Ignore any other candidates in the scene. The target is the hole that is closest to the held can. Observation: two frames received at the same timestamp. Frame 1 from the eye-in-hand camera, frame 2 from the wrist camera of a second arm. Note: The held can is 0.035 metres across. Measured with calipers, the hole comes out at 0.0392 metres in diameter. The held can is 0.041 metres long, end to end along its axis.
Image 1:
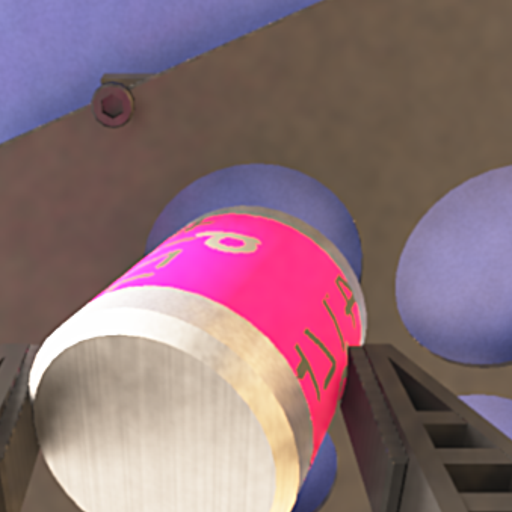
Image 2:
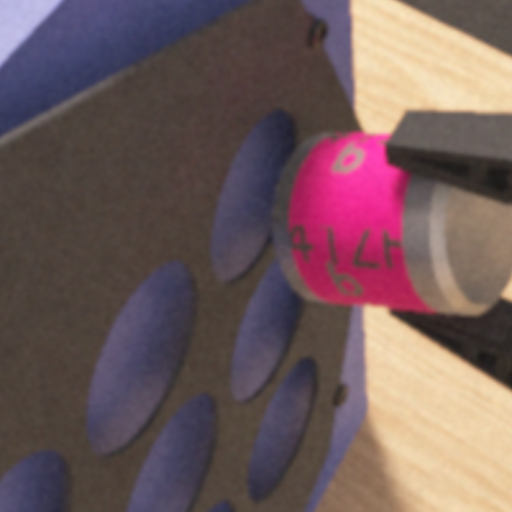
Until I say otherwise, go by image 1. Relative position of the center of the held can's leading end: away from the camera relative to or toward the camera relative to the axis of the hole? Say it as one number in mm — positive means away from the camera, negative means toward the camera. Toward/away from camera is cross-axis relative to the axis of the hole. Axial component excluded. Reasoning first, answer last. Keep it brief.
Image 1: leading end at x=259, y=308, hole at x=252, y=273
Image 2: leading end at x=317, y=216, hole at x=257, y=196
Let g be the gap along the axis, d the offset away from image 1's camera, and s the offset to the right in image 1
s ≈ 0.1 mm
In image 1 it looks 5.6 mm out along the axis: 0.4 g + 0.92 d = 5.6
In image 2 it looks 13.2 mm out along the axis: 0.93 g - 0.16 d + 0.33 s = 13.2
Solving: g = 14.1 mm, d = -0.1 mm
So: -0.1
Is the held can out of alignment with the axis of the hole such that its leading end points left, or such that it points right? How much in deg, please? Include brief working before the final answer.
Leading end at x=259, y=308
30 mm back along its center line: x=185, y=404
If it were straight, that would be at x=277, y=413
The difference has a component of 89.9 px left
At about 7.89 px/mm, that's 89.9 / 7.89 = 11.4 mm
Its tail end leans asin(11.4 / 30) = 22° that way, so its leading end points right
So: 22° right
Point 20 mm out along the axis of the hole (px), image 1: x=261, y=325
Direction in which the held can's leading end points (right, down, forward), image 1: [0.39, -0.47, 0.79]
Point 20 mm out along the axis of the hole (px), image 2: x=342, y=225
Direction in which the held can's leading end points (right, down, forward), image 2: [-0.84, 0.02, 0.54]
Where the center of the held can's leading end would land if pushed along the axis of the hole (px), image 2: x=258, y=196
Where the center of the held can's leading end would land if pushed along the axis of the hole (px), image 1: x=253, y=273
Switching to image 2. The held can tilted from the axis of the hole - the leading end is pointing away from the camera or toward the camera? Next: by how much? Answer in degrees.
19° away
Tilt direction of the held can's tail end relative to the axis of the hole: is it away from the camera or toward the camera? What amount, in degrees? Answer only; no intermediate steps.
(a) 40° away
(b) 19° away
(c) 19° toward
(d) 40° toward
c
